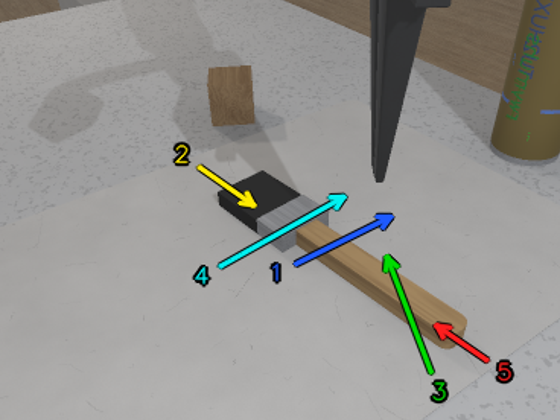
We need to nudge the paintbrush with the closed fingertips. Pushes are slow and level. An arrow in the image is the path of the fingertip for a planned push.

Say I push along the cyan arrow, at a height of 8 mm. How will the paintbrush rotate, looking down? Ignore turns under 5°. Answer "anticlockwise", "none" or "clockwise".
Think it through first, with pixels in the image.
The push goes from (220, 266) to (343, 196).
In the image, it goes mostly right.
The center of mass is at (312, 236).
The push's line passes above the center of mass.
Pushing right, above the center of mass, turns it clockwise.
Answer: clockwise
